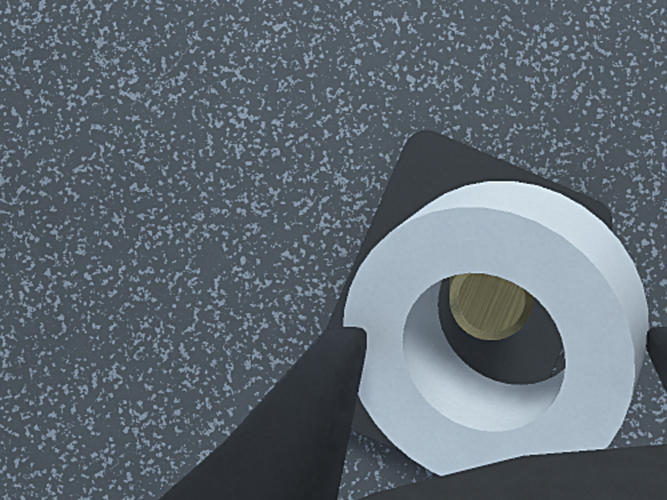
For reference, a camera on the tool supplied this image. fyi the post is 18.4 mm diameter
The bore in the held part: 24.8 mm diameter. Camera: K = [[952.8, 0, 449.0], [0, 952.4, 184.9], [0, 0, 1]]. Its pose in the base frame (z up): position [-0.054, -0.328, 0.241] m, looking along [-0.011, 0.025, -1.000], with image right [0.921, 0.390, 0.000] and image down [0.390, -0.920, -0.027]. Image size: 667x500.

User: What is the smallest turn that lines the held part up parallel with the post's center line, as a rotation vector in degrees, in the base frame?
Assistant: [-21, 11, 0]

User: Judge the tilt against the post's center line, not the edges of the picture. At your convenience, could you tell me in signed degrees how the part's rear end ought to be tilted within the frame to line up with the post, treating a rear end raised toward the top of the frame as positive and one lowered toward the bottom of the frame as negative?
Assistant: +15°

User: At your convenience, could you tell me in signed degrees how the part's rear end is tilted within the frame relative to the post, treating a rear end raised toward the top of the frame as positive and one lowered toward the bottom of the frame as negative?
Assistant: -15°

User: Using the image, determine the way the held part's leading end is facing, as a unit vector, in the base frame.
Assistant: [0.19, 0.36, -0.91]

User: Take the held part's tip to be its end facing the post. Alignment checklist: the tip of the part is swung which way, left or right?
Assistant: right

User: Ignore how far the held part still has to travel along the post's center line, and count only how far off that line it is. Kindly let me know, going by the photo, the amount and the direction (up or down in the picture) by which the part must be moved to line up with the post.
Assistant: Down, 2 mm

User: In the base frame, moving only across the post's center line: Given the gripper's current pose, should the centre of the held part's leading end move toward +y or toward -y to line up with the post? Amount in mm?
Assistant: -y, 2 mm
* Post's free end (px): (491, 298)
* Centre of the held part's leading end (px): (510, 313)
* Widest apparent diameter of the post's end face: 67 px
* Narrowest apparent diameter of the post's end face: 66 px
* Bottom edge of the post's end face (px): (491, 332)
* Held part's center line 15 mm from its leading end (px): (484, 350)
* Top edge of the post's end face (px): (491, 265)
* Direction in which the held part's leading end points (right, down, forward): [0.31, -0.23, 0.92]
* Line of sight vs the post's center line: 6 deg

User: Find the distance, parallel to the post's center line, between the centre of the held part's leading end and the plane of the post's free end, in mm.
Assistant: Unclear when looking along the axis: about 36 to 57 mm. A look from the side would settle it.
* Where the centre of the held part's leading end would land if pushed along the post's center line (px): (495, 288)
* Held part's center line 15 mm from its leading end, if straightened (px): (516, 324)
